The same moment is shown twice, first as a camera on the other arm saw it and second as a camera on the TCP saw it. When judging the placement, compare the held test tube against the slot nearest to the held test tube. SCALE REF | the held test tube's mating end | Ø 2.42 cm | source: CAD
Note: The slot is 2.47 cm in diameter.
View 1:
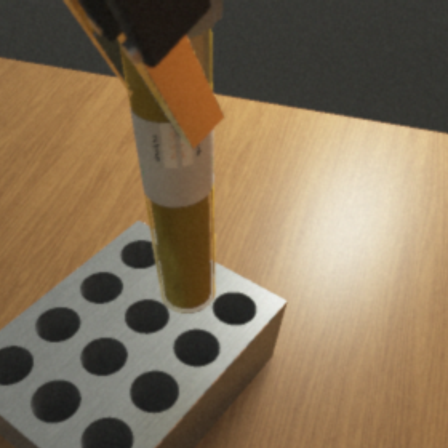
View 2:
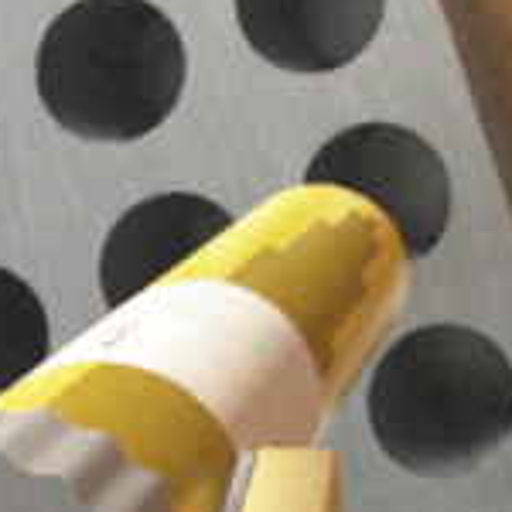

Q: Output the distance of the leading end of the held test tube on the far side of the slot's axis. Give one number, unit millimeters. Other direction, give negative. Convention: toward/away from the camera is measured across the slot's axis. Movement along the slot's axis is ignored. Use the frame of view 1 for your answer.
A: -3.5
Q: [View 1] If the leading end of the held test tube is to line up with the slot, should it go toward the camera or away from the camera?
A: away
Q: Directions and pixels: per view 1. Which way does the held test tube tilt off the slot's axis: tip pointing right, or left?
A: right
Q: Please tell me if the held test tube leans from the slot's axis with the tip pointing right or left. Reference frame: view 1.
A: right
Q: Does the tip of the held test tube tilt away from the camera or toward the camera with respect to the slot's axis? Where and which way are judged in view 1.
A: away
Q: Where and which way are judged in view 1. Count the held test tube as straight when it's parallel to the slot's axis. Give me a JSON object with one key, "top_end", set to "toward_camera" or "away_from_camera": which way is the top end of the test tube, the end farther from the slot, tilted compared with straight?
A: {"top_end": "toward_camera"}
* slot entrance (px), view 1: (196, 347)
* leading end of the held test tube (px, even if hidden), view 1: (188, 293)
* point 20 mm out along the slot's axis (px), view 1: (197, 323)
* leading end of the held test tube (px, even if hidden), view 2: (320, 273)
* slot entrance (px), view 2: (376, 198)
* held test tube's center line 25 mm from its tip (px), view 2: (276, 320)
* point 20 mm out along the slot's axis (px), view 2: (353, 210)
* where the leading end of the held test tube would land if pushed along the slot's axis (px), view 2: (376, 235)
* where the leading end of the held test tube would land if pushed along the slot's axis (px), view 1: (187, 352)
